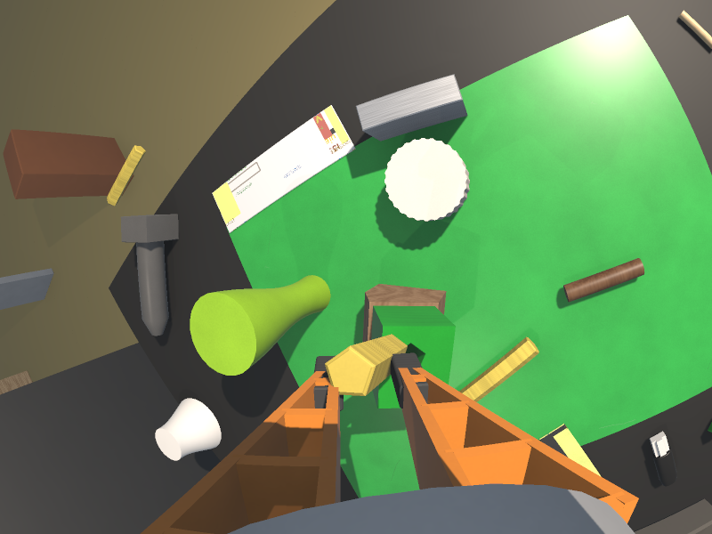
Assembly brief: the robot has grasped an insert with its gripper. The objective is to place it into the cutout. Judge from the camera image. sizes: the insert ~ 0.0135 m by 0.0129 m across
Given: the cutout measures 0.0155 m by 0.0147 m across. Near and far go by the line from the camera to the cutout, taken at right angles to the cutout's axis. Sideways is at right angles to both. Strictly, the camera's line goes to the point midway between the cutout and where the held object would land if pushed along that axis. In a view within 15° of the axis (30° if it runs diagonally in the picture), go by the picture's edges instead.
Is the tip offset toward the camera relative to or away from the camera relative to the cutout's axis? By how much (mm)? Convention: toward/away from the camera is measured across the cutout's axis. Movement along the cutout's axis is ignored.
15 mm toward
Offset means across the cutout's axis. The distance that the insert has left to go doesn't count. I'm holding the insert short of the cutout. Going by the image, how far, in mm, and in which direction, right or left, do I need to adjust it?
5 mm, right
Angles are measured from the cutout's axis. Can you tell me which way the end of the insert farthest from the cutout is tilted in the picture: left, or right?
Left
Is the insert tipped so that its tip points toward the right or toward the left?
Its tip points toward the right.
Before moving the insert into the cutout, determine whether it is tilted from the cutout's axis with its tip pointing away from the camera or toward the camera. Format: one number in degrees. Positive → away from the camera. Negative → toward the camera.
23
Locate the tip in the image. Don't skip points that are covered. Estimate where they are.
(392, 350)
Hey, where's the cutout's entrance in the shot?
(409, 359)
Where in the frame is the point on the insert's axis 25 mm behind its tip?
(381, 356)
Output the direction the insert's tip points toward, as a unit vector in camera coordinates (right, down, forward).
[0.26, 0.11, 0.96]
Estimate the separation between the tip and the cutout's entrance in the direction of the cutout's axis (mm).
16
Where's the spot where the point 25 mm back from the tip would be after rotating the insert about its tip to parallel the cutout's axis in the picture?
(403, 375)
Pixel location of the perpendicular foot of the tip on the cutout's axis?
(417, 373)
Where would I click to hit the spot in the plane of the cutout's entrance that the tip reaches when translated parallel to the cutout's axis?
(386, 337)
